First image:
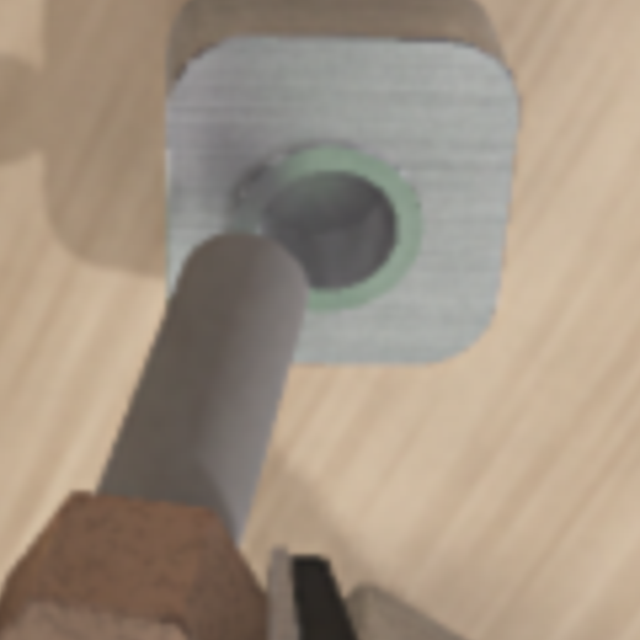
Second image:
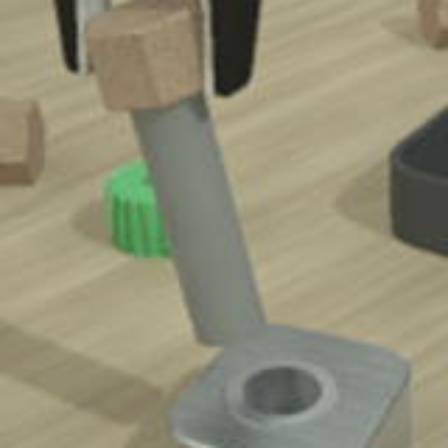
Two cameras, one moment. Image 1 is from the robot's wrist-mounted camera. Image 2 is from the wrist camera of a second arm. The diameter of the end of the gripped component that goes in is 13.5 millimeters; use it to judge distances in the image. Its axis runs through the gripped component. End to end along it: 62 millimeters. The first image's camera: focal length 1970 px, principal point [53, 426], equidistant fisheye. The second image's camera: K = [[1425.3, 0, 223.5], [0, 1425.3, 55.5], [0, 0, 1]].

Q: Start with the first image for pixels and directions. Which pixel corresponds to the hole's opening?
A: [329, 231]
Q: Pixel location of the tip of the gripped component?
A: [243, 289]
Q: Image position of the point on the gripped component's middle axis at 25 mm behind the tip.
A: [197, 429]
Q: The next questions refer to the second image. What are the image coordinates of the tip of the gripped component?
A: [230, 327]
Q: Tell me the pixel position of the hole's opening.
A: [281, 390]
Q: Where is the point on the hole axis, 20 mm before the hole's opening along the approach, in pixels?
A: [276, 298]
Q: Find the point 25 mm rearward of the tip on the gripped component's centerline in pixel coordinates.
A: [196, 206]
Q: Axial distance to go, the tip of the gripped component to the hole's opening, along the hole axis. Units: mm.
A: 11.6 mm
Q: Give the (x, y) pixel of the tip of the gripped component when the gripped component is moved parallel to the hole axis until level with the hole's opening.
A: [233, 380]
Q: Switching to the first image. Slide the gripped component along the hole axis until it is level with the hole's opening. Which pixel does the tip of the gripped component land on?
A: [239, 232]
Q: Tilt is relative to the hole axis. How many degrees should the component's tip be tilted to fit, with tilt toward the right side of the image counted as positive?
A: -12°
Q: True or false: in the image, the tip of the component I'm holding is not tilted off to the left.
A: True
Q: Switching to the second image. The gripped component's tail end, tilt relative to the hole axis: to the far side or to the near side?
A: Far side
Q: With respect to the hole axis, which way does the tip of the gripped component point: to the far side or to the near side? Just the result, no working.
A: Near side
